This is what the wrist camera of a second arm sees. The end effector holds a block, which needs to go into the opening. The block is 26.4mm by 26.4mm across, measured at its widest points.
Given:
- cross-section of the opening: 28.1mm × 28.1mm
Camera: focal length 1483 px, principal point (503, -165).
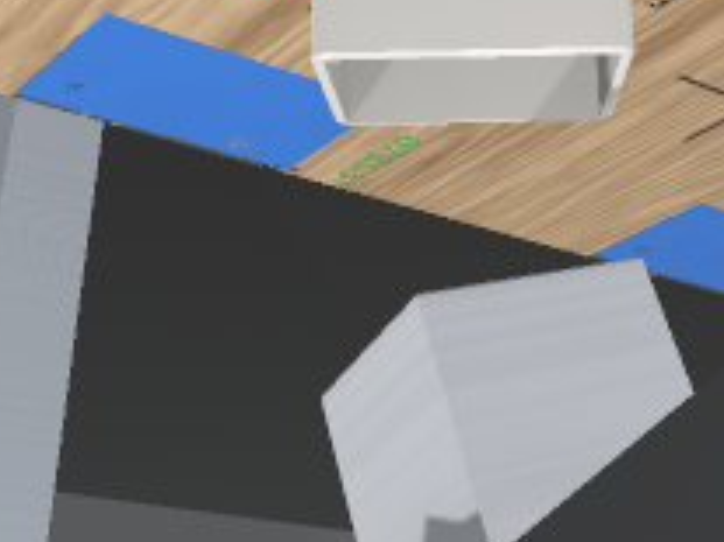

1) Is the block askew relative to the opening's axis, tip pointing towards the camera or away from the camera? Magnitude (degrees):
away, 11°

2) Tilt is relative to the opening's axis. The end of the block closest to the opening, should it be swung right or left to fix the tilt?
It should be swung right.

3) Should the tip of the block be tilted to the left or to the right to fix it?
The tip should be tilted to the right.

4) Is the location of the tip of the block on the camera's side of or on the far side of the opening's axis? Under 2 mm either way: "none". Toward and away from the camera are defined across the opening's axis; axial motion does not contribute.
far side

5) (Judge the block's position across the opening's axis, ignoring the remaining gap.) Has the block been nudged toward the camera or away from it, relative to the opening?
Away from it

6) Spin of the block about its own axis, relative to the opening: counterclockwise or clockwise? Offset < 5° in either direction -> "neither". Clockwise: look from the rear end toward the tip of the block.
clockwise

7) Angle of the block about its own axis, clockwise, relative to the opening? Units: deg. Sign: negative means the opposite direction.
27

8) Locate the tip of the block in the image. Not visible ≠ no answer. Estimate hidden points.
(478, 325)

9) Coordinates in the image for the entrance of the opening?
(473, 91)

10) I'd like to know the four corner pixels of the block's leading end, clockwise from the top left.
(414, 292), (640, 255), (530, 352), (320, 394)

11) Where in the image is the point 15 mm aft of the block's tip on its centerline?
(524, 471)

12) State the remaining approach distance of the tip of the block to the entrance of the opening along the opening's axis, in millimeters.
22 mm

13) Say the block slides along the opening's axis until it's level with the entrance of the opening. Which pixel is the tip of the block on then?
(474, 116)
